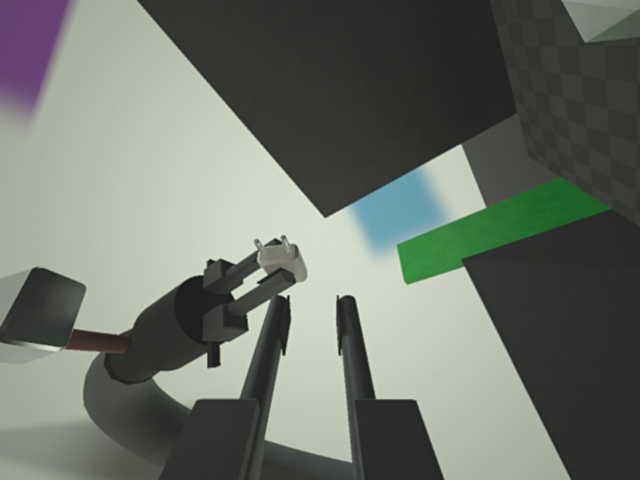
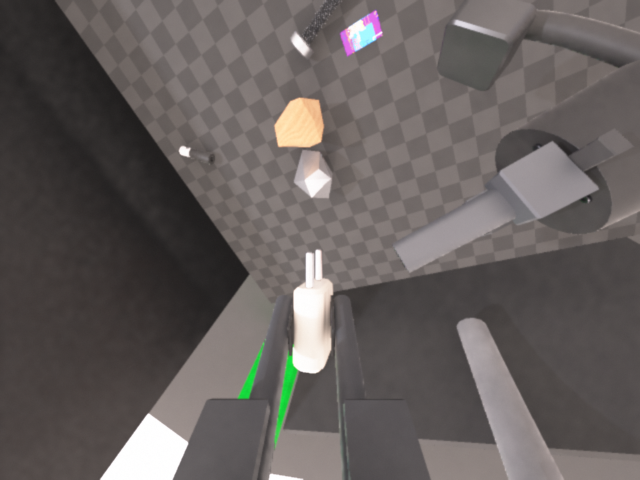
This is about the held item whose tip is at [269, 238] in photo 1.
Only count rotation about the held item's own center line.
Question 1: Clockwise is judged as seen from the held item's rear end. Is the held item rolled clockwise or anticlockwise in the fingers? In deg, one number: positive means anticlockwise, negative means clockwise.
14
